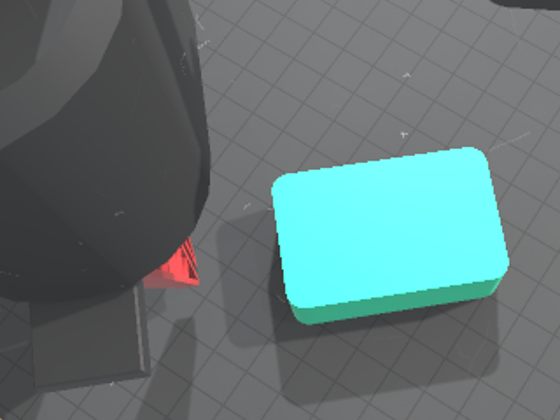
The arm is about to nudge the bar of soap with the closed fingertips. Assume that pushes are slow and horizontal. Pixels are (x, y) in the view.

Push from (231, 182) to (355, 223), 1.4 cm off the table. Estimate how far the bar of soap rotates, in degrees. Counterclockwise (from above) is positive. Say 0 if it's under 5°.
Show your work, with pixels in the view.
In the view, it goes mostly right.
The center of mass is at (387, 237).
The push's line passes through the center of mass.
Pushing right, through the center of mass, slides it with almost no turn.
Answer: 0
